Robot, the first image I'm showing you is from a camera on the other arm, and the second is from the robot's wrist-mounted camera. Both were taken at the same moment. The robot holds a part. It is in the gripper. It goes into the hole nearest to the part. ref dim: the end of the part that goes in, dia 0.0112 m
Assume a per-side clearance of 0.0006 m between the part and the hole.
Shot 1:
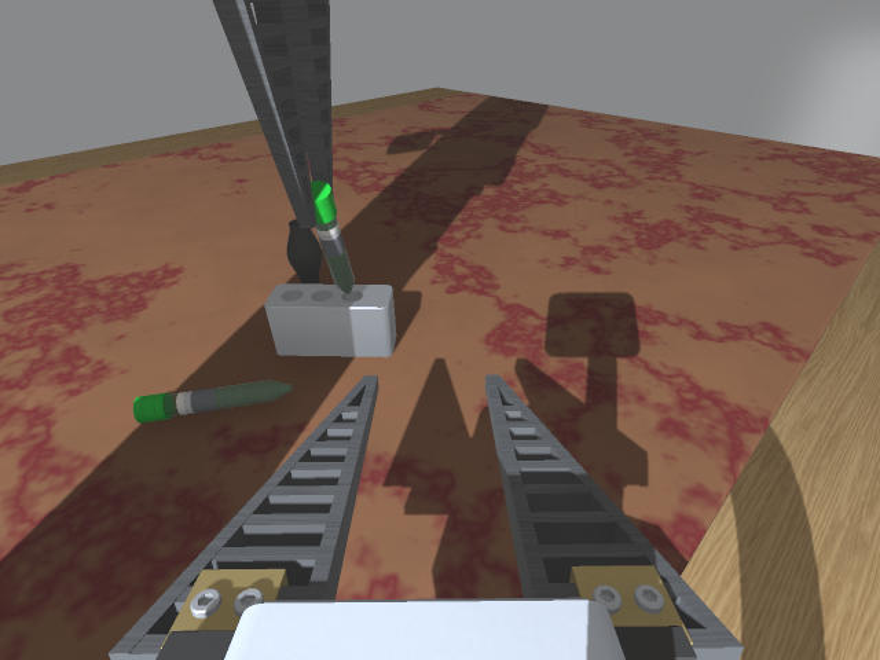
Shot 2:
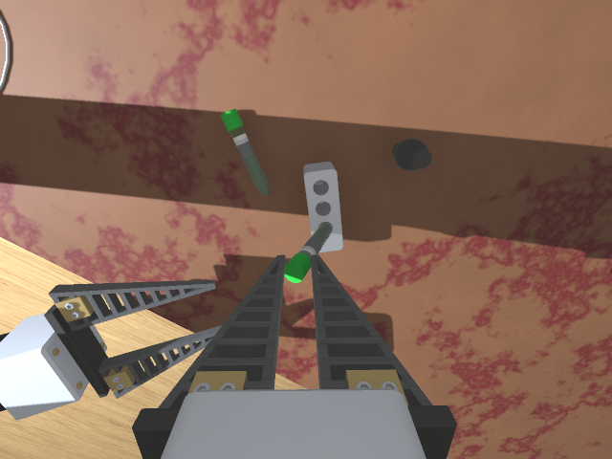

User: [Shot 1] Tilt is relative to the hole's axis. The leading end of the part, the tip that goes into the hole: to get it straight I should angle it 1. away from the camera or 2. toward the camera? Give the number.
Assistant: 2
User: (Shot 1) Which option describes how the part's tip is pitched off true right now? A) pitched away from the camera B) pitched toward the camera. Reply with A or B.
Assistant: A
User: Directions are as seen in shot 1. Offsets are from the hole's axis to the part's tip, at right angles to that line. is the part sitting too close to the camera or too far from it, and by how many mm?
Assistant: too far from the camera, 3 mm
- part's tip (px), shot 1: (348, 292)
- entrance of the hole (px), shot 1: (352, 296)
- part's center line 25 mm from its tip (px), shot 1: (339, 264)
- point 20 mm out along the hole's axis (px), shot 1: (348, 265)
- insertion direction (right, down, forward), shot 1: [0.01, 0.81, 0.58]
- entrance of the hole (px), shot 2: (325, 228)
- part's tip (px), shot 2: (328, 225)
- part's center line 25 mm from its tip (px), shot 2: (319, 238)
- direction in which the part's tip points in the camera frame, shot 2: [0.36, -0.40, 0.85]
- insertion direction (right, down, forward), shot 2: [-0.01, -0.38, 0.92]
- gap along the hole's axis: 1 mm
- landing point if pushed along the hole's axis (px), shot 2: (328, 225)
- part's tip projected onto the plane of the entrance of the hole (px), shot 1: (348, 293)
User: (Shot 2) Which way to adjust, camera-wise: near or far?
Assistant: Far.
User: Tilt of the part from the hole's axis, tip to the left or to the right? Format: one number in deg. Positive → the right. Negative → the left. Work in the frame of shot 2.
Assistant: 22
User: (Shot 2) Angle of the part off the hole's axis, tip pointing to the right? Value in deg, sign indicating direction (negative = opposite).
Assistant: 22
